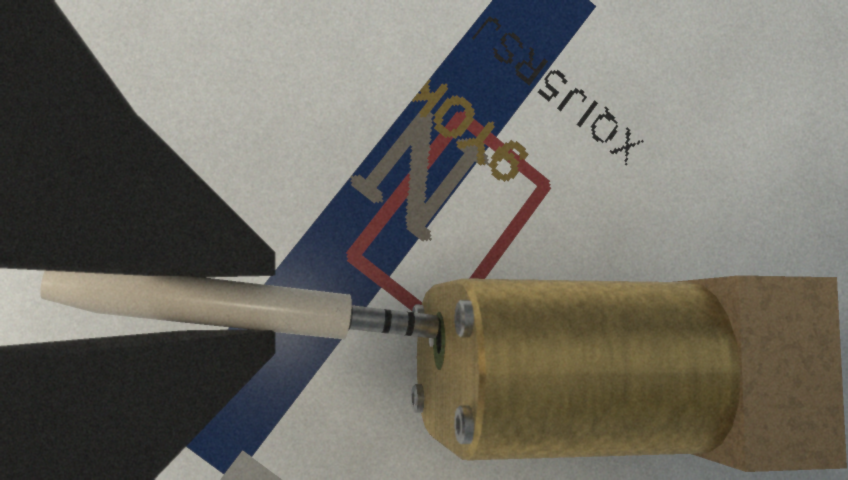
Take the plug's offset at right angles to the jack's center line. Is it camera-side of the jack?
Yes.
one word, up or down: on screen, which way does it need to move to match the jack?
down
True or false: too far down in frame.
False
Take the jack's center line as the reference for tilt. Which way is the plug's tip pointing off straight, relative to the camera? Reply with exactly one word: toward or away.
away
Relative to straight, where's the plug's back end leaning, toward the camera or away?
It's leaning toward the camera.
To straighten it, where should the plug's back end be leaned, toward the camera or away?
It should be leaned away from the camera.
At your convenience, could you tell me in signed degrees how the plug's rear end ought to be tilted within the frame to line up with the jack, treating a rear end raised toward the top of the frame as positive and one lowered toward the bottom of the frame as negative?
-6°
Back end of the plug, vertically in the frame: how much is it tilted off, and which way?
6°, up
